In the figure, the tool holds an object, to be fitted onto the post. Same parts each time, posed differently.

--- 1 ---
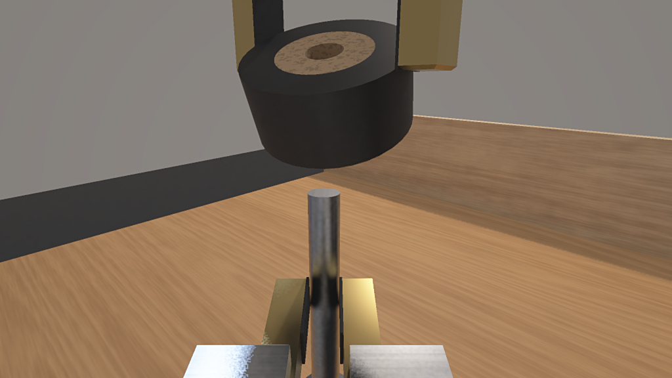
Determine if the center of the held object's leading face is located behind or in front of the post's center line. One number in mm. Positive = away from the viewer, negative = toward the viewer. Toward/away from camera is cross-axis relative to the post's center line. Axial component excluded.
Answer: 7.3

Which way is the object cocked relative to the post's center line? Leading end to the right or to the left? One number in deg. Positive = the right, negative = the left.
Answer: 8.1
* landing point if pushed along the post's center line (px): (335, 185)

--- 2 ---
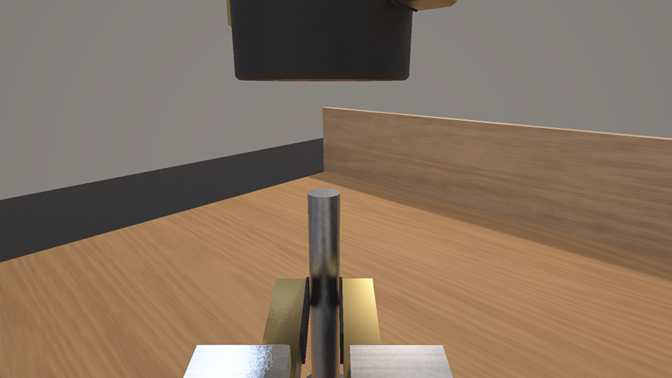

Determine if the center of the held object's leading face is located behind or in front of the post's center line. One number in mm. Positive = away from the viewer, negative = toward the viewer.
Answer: 0.0

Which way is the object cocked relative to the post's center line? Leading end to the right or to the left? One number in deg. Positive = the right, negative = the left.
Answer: 0.0
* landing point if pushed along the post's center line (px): (323, 192)

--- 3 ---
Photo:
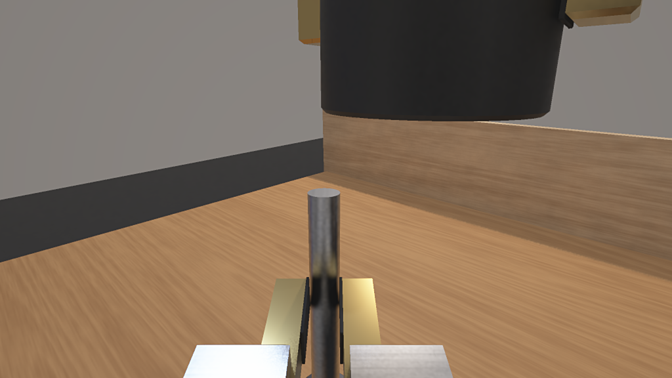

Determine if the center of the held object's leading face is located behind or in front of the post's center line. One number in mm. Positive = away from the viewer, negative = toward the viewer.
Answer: -18.0

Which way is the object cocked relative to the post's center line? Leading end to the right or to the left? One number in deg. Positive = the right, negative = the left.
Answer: 0.0
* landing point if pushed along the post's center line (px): (419, 219)

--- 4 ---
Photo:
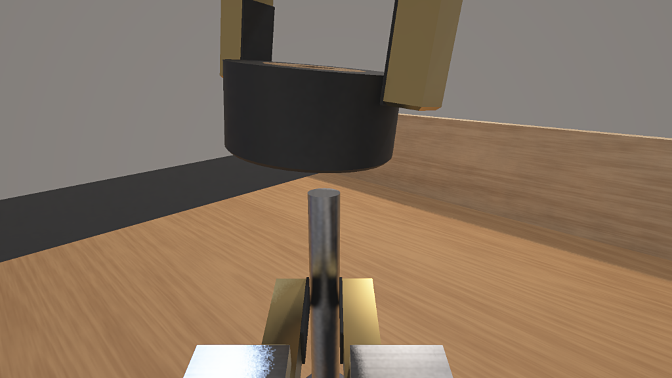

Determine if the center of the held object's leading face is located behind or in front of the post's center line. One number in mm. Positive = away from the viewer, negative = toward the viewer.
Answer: -1.3

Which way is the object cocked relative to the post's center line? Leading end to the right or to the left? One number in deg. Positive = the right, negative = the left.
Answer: -4.6
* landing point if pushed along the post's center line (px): (310, 194)

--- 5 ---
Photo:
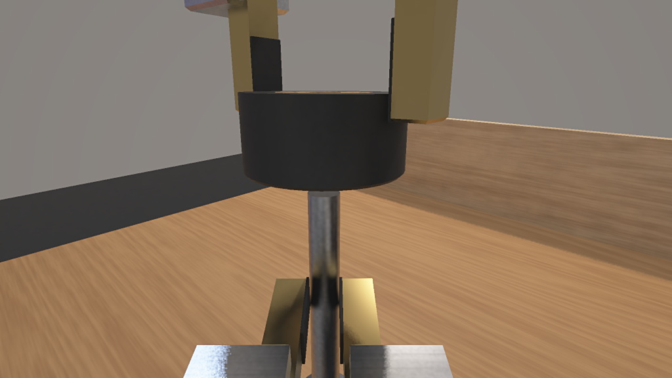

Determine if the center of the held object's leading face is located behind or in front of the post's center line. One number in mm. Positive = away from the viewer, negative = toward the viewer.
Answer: 0.1

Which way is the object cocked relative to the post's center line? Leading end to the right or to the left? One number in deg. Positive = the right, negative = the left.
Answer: -0.2
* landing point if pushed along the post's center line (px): (324, 192)

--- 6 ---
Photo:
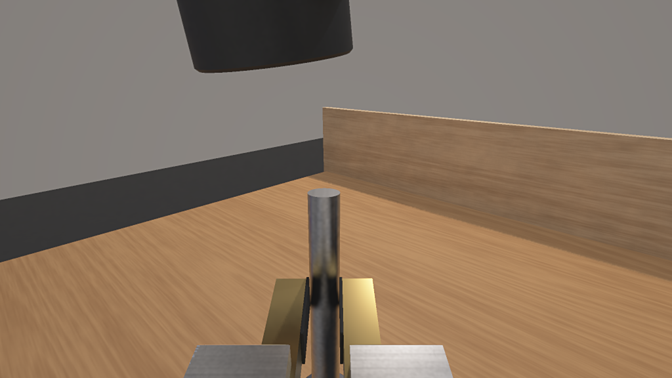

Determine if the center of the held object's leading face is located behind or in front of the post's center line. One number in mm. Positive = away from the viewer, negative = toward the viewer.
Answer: 10.6

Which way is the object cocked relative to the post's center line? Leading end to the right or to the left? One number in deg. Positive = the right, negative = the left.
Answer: 7.1
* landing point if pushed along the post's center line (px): (281, 183)

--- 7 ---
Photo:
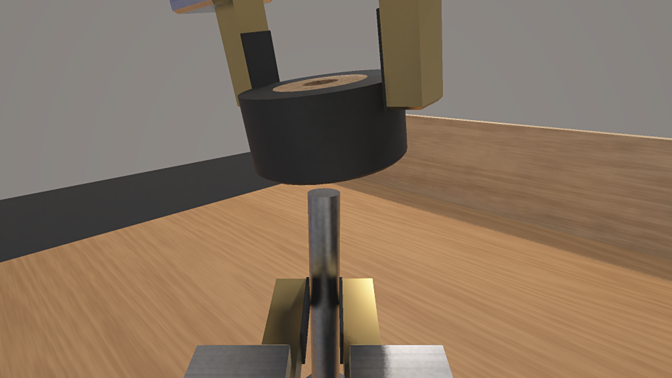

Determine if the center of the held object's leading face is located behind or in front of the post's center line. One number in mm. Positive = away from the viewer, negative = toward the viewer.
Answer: 5.1

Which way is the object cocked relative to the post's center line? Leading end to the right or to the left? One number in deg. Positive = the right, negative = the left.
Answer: 7.7
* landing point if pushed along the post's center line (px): (330, 187)

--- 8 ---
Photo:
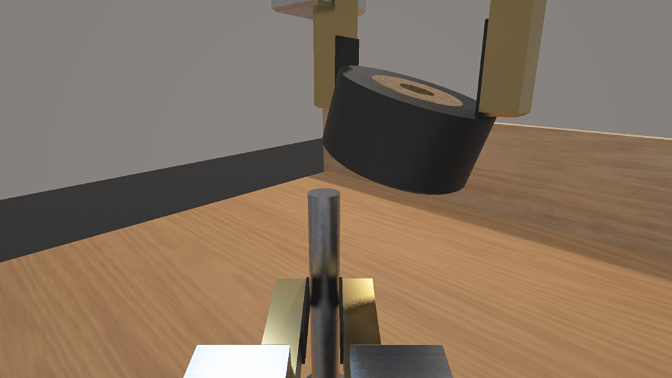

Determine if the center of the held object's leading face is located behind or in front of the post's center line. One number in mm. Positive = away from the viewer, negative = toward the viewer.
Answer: 9.1

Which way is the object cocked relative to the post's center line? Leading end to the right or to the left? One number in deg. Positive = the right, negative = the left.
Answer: -14.7
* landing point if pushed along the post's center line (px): (391, 184)
